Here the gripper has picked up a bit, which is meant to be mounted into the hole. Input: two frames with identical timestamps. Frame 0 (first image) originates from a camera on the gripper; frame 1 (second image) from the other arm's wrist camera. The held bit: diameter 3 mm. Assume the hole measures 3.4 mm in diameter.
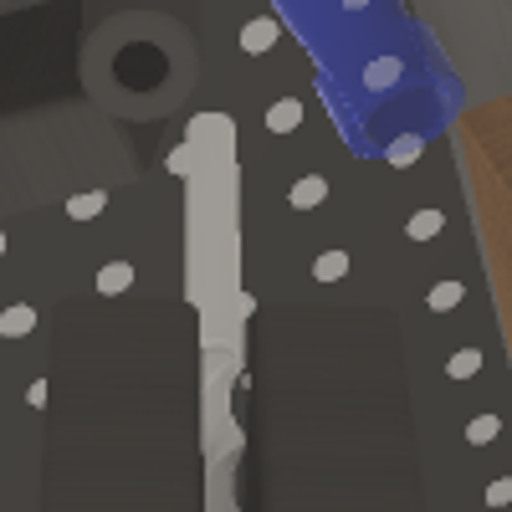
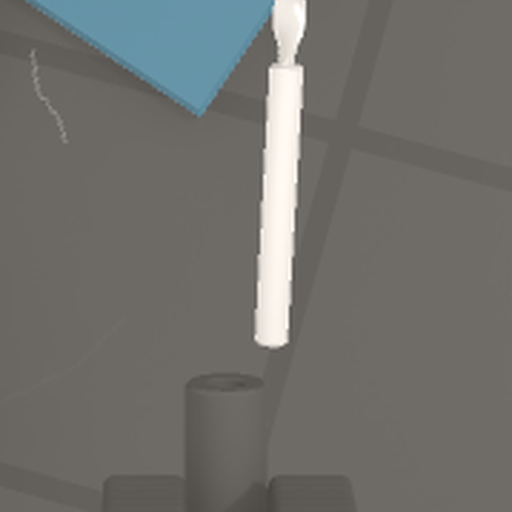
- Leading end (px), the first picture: (210, 130)
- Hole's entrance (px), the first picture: (141, 69)
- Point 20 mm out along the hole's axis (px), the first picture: (139, 225)
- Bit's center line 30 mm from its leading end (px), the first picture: (217, 410)
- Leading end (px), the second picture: (271, 343)
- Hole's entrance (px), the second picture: (226, 382)
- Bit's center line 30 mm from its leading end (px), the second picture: (289, 13)
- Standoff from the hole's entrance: 2.9 mm
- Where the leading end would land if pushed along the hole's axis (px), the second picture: (270, 374)
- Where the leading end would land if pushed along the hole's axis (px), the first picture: (210, 109)
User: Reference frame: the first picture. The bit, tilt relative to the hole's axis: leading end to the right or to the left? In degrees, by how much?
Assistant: Right, 0.2 degrees
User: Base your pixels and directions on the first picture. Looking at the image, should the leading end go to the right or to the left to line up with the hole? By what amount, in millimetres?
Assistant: Left, 4.2 mm
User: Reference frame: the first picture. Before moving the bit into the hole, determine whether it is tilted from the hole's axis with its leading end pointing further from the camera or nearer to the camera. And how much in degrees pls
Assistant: Nearer, 2.5 degrees
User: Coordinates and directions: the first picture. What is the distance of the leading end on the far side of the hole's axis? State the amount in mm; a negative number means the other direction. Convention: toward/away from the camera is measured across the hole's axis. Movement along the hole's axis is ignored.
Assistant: 2.8
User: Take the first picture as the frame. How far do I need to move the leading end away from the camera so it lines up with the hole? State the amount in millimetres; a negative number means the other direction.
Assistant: -2.8
